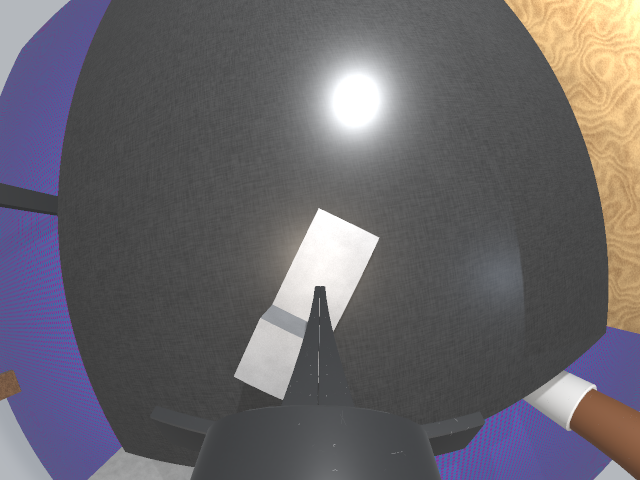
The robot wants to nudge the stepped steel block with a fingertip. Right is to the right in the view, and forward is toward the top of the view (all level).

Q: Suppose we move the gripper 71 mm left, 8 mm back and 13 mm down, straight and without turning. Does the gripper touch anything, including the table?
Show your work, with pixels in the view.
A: Path of the gripper's tip: (320, 288) to (228, 293)
Height above the table: 44 mm to 30 mm
Nothing is in the way.
Answer: No

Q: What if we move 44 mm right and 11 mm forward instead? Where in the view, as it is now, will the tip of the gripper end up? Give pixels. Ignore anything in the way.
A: (383, 271)

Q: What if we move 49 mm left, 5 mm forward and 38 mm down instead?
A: (262, 275)

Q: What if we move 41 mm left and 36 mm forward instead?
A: (260, 236)
